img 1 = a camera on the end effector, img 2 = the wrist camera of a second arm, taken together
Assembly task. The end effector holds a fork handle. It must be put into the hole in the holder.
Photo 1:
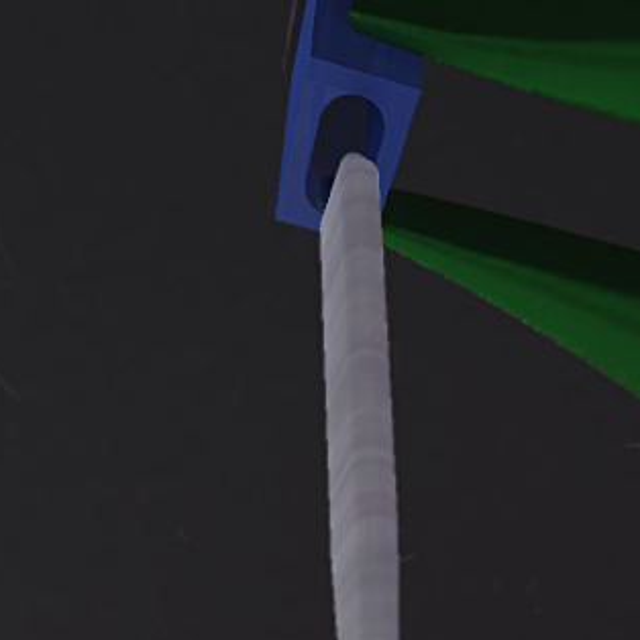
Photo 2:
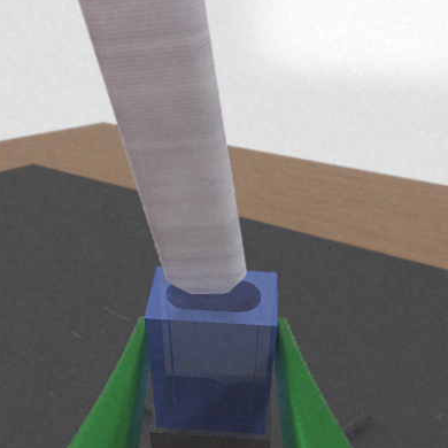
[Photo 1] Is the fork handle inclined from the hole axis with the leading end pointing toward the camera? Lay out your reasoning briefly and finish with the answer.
Leading end at (347, 179)
50 mm back along its center line: (361, 488)
If it were straight, that would be at (327, 449)
The difference has a component of 41.7 px away from the camera
At about 5.17 px/mm, that's 41.7 / 5.17 = 8.1 mm
Its tail end leans asin(8.1 / 50) = 9° that way, so its leading end points toward the camera
Answer: Yes
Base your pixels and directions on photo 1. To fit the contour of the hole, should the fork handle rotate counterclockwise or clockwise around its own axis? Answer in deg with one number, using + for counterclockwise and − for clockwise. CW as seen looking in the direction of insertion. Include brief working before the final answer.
Across its leading end, its midline runs from (336, 176) to (358, 181)
Matched to the hole, that would run from (336, 177) to (359, 181)
So it's rolled about 1° clockwise
Answer: 1
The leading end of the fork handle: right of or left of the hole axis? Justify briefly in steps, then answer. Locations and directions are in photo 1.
Leading end at (347, 179), hole at (343, 159)
Gap along the axis ≈ 2.8 mm
Pushed straight in, it lands at (348, 166)
Its miss has a component of 5.8 px right
Scale that way ≈ 6.88 px/mm
Offset = 5.8 / 6.88 = 0.8 mm
Answer: Right
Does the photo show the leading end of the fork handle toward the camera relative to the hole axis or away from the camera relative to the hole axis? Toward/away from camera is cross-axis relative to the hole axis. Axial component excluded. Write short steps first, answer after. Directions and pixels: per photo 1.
Photo 1: leading end at (347, 179), hole at (343, 159)
Photo 2: leading end at (208, 287), hole at (213, 294)
Let g be the gap along the axis, d the offset away from photo 1's camera, and s the offset to the right in photo 1
s ≈ 0.8 mm
In photo 1 it looks 2.4 mm out along the axis: 0.57 g + 0.82 d = 2.4
In photo 2 it looks 1.4 mm out along the axis: 0.73 g - 0.07 d - 0.68 s = 1.4
Solving: g = 2.8 mm, d = 1.0 mm
Answer: Away
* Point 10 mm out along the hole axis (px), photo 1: (339, 205)
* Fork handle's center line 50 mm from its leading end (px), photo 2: (147, 28)
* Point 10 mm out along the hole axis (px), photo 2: (213, 255)
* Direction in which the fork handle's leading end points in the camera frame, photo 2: [0.14, 0.65, 0.74]
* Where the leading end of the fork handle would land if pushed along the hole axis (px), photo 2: (209, 297)
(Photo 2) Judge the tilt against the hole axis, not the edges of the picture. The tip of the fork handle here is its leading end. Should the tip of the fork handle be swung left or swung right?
It should be swung left.
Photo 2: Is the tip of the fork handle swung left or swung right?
It's swung right.
